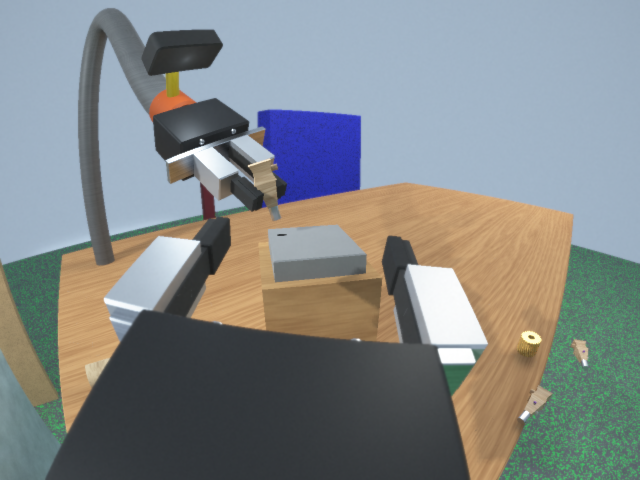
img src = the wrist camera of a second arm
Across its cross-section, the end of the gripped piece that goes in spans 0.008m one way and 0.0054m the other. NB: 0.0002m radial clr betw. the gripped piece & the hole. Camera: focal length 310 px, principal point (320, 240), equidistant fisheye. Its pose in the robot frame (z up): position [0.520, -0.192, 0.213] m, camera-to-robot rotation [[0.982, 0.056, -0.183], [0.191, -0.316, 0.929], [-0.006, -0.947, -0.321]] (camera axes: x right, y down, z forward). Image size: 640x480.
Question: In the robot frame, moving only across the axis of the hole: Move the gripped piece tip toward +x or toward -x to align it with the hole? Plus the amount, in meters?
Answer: 0.0034 m +x
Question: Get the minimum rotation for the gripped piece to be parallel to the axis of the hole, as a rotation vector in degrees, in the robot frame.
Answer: [-8, 12, 0]
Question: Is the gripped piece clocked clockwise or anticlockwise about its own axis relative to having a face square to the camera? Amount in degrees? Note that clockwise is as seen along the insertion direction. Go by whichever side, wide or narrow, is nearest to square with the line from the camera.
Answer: Unclear from this view: somewhere between 3° clockwise and 44° anticlockwise. A closer look or another angle would help.
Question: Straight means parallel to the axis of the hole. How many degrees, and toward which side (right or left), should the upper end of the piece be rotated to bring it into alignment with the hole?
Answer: 14° to the right
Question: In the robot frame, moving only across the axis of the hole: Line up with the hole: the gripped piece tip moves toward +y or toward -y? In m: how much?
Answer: 0.0012 m +y
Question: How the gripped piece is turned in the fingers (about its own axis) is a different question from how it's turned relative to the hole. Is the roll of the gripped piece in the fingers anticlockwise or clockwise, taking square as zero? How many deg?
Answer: Unclear from this view: probably between 53° clockwise and 5° clockwise. A closer look or another angle would help.
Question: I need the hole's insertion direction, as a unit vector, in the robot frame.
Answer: [0.00, 0.00, -1.00]
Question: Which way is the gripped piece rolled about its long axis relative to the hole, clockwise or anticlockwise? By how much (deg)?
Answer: Unclear from this view: somewhere between 17° clockwise and 30° anticlockwise. I'd look again from closer, or from another side.
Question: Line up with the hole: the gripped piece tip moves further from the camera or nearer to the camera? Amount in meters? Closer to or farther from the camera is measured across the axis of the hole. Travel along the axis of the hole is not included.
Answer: Unclear from this view: probably between 0.0030 m nearer and 0.0080 m further. A closer look or another angle would help.
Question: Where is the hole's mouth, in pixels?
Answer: (281, 234)
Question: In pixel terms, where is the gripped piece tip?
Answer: (276, 219)
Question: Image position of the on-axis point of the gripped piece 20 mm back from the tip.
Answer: (269, 196)
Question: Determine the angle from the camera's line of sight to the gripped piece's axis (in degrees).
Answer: 73
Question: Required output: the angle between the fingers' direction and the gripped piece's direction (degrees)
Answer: 53
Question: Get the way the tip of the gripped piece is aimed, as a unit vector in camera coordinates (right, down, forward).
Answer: [0.24, 0.89, 0.40]
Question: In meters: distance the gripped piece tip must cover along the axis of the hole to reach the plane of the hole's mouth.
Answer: 0.0136 m
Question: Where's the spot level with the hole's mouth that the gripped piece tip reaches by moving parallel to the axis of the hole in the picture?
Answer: (277, 235)
